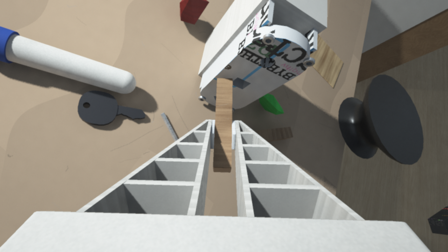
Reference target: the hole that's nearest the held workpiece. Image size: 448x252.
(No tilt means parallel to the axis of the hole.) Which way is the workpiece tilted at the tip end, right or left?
Left
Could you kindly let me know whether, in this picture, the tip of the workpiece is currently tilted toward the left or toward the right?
The tip is tilted toward the left.
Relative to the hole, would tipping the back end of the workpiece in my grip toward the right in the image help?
No
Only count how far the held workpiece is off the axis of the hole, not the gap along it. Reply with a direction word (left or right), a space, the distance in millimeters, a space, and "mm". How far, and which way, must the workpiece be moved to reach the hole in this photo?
right 10.4 mm
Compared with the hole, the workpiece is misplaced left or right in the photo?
Left
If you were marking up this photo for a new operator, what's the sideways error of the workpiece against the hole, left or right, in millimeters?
Left, 10.4 mm
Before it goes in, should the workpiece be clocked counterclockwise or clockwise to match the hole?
clockwise
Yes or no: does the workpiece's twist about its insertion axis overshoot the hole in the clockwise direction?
No
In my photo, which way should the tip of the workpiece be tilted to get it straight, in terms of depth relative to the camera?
Toward the camera
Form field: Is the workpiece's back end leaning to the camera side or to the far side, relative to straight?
The back end leans 5.3° to the camera side.
